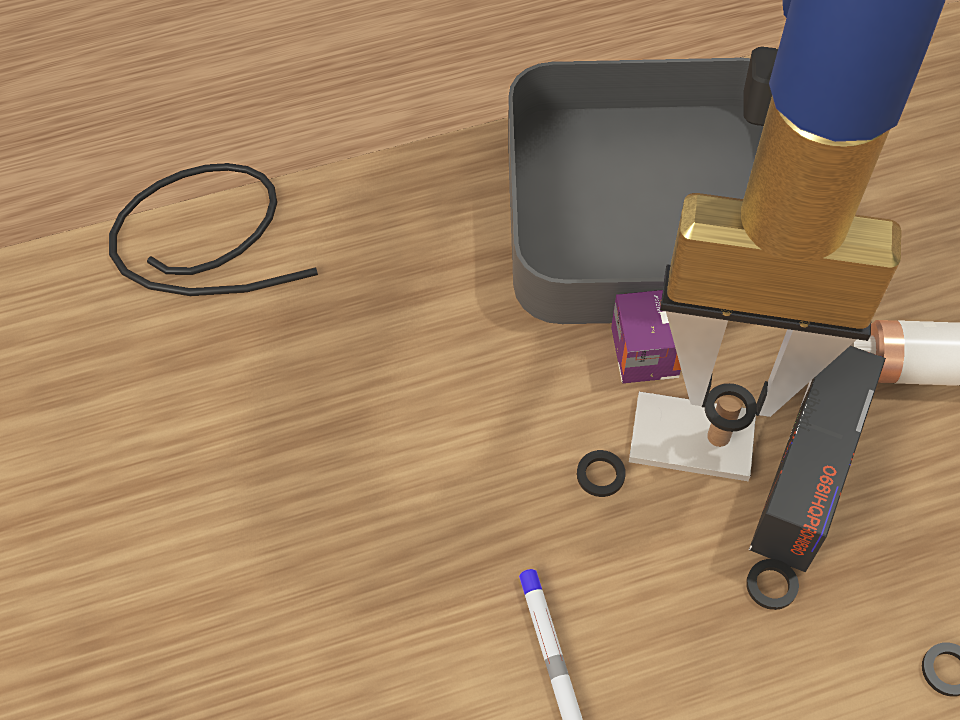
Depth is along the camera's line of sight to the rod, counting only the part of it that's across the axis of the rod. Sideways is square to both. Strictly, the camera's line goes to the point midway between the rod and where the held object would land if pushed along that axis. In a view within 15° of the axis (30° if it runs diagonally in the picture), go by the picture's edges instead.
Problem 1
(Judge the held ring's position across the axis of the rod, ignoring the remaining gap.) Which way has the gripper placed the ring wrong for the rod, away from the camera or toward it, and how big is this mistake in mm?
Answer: Toward the camera, 5.1 mm.
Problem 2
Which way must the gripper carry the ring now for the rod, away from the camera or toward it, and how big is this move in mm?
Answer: Away from the camera, 5.1 mm.
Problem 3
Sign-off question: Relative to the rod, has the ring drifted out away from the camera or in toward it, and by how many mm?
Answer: In toward the camera, 5.1 mm
